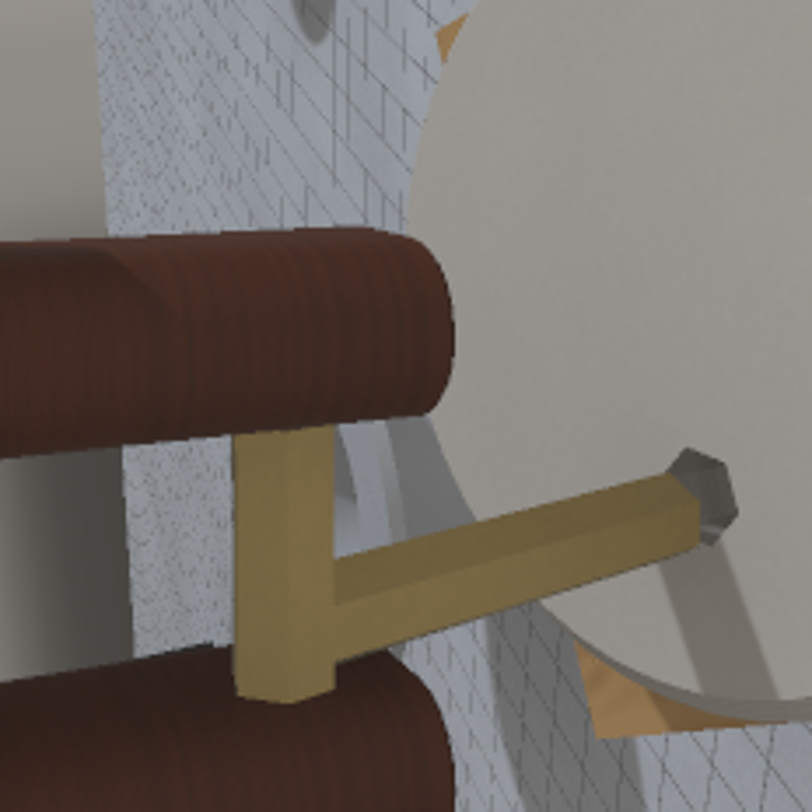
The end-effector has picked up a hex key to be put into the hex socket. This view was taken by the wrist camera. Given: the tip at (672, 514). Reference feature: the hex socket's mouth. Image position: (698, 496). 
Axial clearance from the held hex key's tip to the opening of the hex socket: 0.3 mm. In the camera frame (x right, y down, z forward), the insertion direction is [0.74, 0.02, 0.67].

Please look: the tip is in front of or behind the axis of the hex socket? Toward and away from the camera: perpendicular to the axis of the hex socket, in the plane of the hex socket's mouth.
Behind
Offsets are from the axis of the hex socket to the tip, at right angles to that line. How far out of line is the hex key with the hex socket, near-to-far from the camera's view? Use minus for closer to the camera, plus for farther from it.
+2.4 mm
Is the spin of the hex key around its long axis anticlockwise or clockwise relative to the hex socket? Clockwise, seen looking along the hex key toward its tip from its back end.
Clockwise
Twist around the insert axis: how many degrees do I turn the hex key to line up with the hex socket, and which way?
21°, counterclockwise
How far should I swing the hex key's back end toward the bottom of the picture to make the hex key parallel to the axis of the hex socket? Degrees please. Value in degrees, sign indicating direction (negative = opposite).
-2
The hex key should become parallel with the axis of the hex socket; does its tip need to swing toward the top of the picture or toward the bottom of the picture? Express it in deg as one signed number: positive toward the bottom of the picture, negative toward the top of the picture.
+2
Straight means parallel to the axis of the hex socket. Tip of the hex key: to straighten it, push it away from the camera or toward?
Away
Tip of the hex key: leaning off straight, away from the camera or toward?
Toward
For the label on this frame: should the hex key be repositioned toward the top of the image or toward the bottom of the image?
Top
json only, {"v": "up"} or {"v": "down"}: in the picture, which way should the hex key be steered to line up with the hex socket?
{"v": "up"}
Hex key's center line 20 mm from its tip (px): (458, 576)
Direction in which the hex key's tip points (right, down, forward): [0.76, -0.03, 0.65]
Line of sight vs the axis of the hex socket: 39 degrees
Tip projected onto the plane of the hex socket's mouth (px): (674, 513)
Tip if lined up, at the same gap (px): (696, 496)
